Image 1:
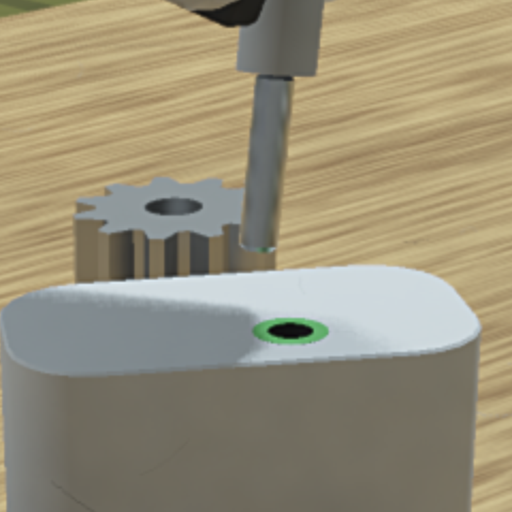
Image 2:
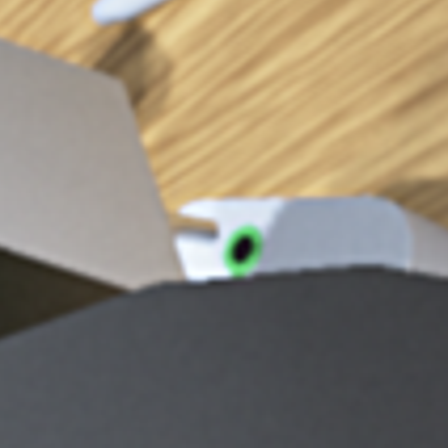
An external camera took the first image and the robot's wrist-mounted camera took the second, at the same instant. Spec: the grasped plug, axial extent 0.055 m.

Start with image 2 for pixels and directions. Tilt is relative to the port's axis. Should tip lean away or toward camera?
away
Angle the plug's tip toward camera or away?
away
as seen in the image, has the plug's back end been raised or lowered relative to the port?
it's been lowered.
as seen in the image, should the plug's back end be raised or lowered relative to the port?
it should be raised.
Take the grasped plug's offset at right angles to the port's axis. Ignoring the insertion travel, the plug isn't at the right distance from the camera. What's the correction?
Move it farther from the camera.
